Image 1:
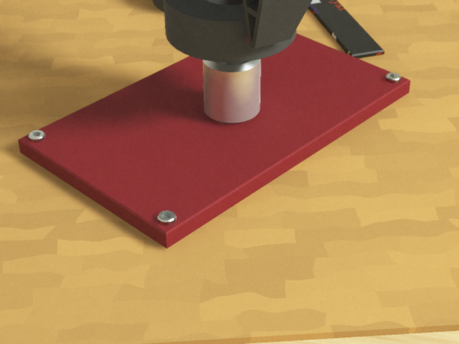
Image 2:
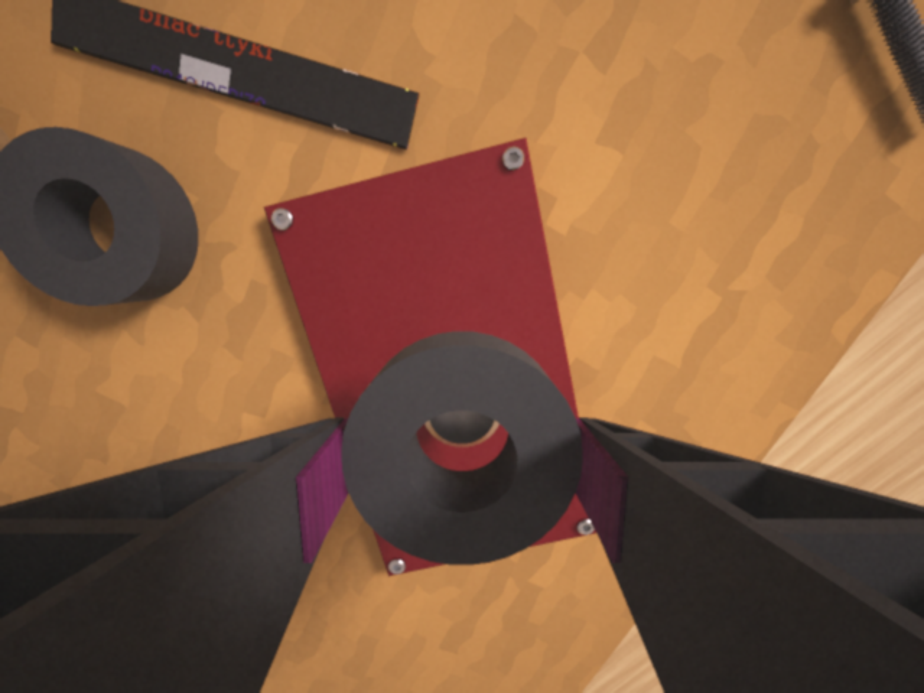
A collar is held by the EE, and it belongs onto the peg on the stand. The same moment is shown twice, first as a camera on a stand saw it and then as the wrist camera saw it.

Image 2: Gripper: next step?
It's lined up and straight, so guide it straight on.
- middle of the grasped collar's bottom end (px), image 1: [230, 31]
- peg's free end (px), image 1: [231, 53]
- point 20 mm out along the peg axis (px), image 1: [231, 7]
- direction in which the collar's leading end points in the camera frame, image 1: [0.01, 0.81, 0.58]
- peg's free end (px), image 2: [462, 412]
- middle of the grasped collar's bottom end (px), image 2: [462, 429]
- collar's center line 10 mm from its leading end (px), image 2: [462, 447]
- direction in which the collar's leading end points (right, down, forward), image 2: [0.00, -0.21, 0.98]
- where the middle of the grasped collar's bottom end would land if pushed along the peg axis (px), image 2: [462, 413]
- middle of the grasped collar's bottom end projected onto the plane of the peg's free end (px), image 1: [231, 53]
